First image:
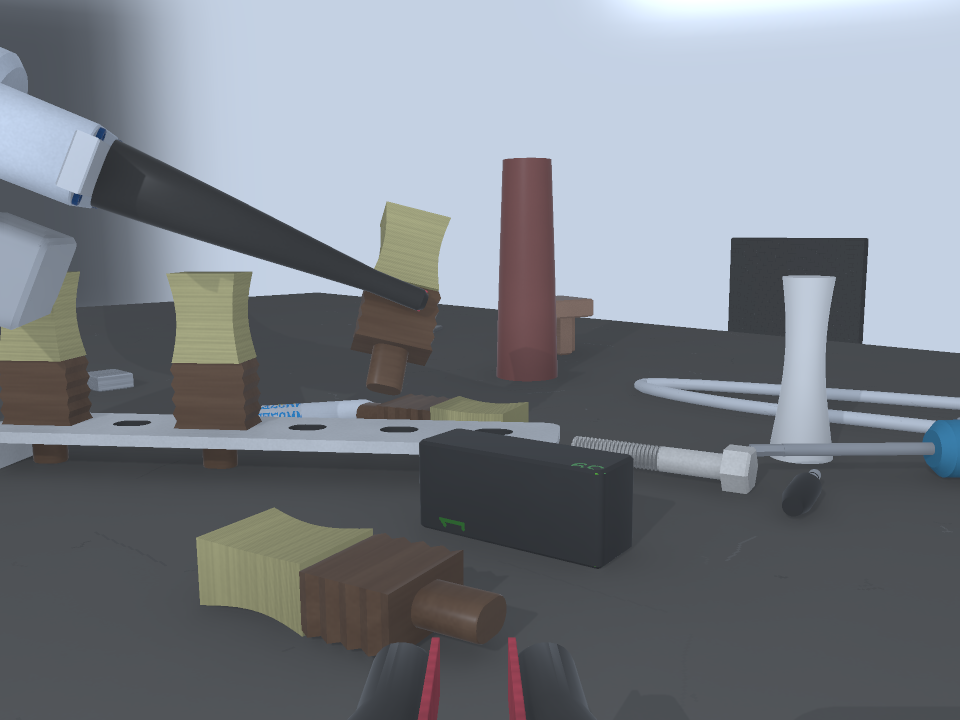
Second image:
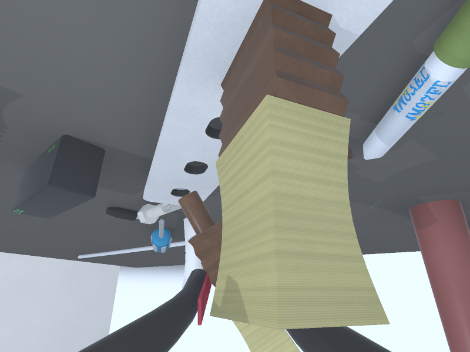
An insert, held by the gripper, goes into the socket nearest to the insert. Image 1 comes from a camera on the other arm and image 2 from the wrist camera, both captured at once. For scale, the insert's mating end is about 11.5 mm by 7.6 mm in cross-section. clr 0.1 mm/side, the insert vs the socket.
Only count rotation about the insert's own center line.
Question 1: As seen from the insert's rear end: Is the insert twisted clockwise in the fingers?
yes
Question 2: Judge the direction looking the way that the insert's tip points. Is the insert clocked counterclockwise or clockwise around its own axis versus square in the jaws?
clockwise
